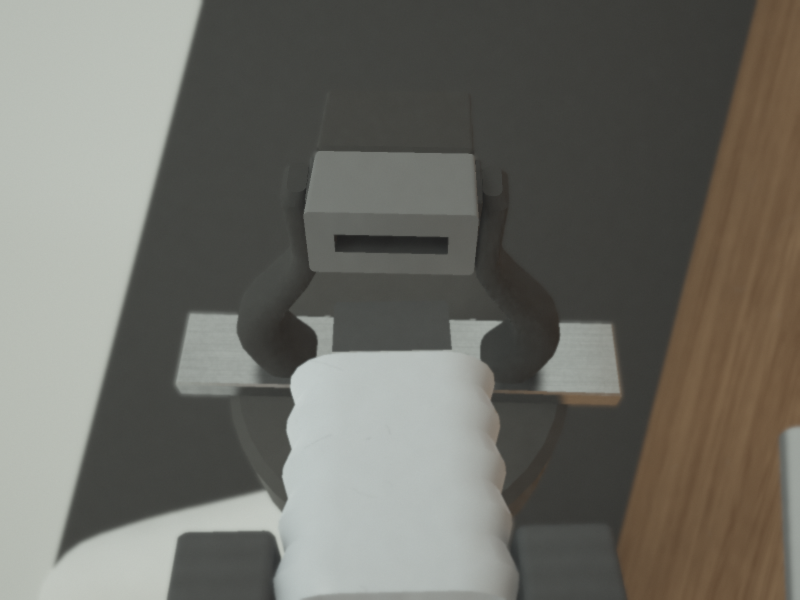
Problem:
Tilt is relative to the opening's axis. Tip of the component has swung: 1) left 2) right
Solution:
1

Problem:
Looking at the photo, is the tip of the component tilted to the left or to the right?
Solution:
To the left.

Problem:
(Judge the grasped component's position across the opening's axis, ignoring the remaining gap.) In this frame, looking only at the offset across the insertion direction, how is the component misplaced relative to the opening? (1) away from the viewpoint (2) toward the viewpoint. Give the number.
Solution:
1

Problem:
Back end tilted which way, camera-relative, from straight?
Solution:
Away from the camera.

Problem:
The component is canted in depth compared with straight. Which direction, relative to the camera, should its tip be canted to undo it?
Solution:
Away from the camera

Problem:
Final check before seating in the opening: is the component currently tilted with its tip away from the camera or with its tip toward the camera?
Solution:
It is tilted with its tip 3° toward the camera.
